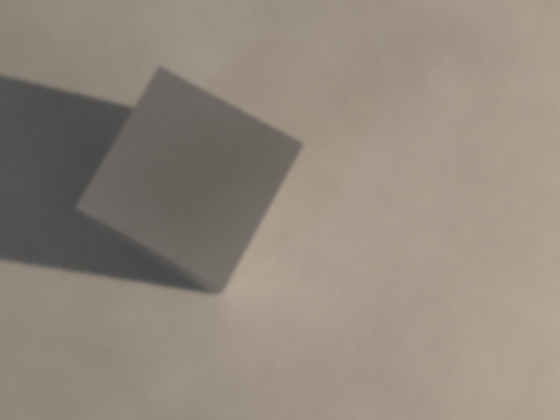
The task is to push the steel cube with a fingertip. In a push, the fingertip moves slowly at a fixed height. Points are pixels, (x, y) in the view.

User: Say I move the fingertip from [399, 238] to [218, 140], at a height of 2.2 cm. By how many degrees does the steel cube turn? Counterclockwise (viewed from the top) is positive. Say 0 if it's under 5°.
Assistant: 49
